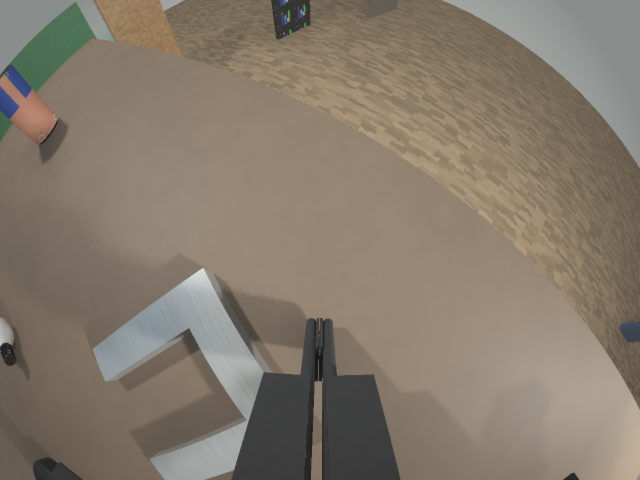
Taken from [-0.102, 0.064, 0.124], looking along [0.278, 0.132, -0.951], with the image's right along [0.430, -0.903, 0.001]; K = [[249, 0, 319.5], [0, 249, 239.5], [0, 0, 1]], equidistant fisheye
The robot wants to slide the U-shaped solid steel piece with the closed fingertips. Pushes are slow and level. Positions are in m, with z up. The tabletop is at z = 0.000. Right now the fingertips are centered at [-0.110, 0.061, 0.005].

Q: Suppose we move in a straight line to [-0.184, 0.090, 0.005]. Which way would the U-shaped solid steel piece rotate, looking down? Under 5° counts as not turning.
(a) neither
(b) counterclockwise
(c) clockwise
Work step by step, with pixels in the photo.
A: The push goes from [319, 335] to [205, 426].
In the photo, it goes mostly left.
The center of mass is at [192, 387].
The push's line passes below the center of mass.
Pushing left, below the center of mass, turns it clockwise.
Answer: c

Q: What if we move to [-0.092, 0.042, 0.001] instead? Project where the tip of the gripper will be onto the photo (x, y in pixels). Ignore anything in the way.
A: [369, 318]

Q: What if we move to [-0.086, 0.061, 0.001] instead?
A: [339, 292]
